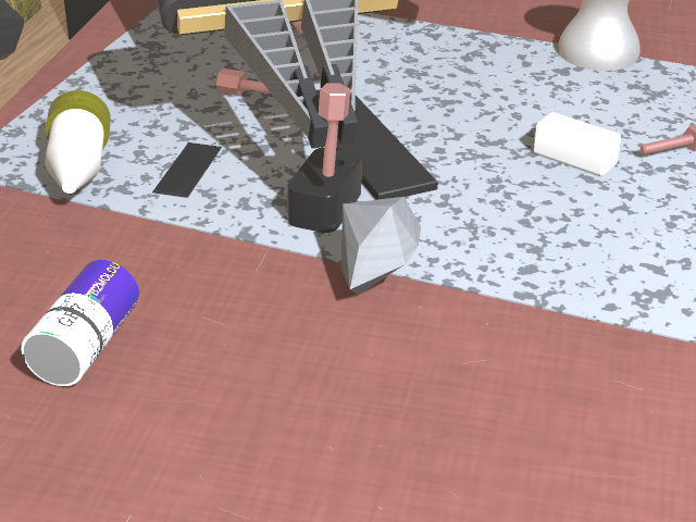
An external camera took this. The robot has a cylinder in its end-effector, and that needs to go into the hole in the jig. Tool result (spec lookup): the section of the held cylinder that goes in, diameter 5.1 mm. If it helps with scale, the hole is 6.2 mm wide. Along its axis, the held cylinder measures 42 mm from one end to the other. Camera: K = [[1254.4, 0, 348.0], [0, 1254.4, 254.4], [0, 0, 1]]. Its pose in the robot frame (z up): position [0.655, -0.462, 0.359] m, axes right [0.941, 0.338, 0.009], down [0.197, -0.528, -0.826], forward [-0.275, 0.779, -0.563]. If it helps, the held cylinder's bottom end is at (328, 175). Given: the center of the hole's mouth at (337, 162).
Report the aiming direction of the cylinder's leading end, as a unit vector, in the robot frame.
[-0.05, -0.07, -1.00]
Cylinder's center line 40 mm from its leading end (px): (335, 92)
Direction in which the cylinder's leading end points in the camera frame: [-0.08, 0.85, 0.52]

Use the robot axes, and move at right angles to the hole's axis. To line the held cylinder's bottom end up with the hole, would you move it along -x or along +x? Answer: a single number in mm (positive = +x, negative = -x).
-5.2
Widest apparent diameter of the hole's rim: 13 px
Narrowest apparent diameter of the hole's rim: 7 px
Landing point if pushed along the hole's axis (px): (328, 193)
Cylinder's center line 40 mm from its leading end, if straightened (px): (328, 94)

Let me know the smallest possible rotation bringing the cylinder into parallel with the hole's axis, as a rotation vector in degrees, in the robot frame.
[4, -3, 0]

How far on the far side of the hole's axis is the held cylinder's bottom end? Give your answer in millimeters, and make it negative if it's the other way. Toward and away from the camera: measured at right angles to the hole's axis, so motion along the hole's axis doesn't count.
-26.9

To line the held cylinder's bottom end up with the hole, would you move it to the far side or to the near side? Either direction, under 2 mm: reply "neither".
Far side
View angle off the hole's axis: 59.9 deg
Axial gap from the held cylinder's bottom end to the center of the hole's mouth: 9.0 mm
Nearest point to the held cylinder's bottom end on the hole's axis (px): (337, 145)

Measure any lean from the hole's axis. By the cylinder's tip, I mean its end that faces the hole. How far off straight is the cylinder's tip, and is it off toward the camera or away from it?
2.9°, toward the camera

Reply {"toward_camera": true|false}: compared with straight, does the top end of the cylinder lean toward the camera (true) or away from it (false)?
{"toward_camera": false}

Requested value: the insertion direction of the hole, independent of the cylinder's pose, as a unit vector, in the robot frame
[0.00, 0.00, -1.00]

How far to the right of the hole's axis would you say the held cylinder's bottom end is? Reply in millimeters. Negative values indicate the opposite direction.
-4.4

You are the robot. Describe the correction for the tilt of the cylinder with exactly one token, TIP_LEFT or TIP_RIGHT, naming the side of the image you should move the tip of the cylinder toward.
TIP_RIGHT

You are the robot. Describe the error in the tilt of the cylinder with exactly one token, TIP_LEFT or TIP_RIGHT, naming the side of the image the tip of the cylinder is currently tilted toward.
TIP_LEFT
